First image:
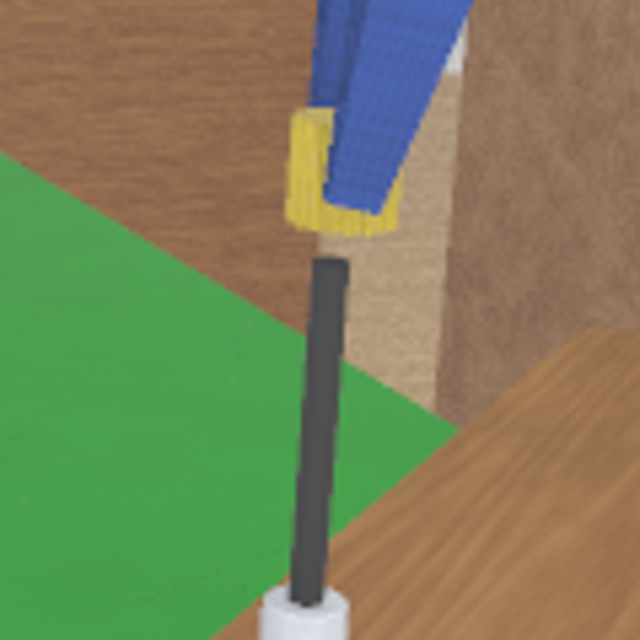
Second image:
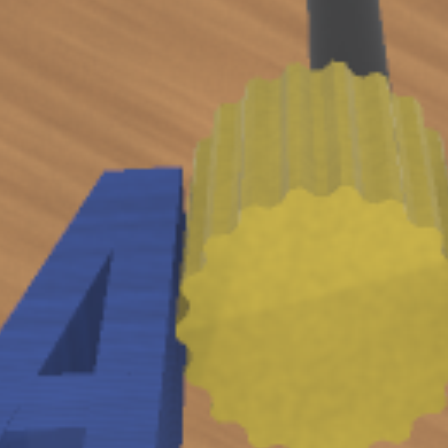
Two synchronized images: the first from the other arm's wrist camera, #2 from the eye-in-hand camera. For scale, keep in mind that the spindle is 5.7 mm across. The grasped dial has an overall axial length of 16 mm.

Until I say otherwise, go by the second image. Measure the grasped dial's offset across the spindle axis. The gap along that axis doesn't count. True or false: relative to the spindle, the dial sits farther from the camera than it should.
True
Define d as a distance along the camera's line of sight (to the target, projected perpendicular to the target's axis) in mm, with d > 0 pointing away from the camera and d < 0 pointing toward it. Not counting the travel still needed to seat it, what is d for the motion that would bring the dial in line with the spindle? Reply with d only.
-0.6
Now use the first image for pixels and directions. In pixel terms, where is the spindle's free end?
(331, 260)
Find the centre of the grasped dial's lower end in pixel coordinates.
(341, 222)
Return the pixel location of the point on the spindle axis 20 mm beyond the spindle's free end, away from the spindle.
(340, 129)
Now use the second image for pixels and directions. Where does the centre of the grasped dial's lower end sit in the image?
(319, 182)
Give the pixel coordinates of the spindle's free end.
(353, 123)
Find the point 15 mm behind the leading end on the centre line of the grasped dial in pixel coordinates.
(325, 317)
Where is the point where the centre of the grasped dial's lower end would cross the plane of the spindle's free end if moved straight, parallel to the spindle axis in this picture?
(317, 134)
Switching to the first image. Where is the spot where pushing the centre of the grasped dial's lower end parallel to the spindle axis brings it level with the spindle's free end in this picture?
(338, 265)
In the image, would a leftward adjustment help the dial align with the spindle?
Yes
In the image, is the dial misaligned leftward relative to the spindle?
No
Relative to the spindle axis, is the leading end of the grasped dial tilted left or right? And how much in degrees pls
0°
